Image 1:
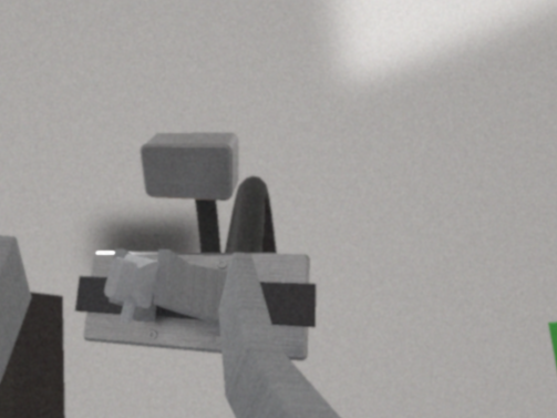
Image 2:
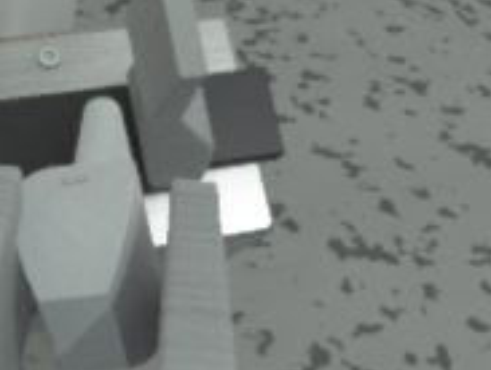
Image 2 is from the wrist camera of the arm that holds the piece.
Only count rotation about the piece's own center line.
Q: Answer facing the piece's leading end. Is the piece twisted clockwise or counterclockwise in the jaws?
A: clockwise

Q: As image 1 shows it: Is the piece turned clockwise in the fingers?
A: yes
